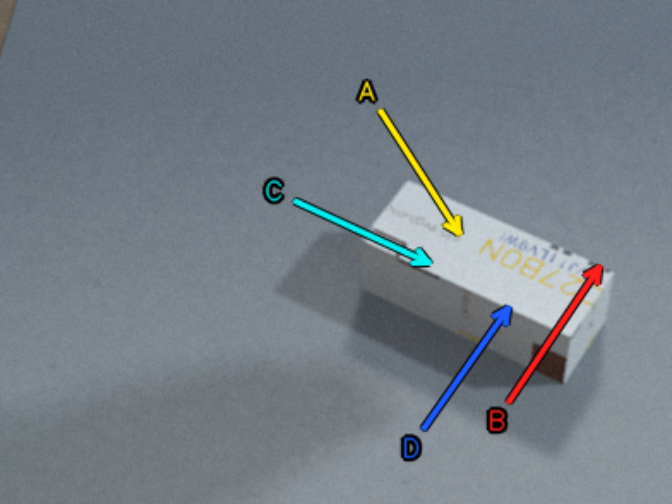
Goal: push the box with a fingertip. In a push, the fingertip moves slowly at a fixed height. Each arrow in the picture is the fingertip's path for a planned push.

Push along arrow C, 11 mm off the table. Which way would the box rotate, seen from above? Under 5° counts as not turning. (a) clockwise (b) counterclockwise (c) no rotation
c
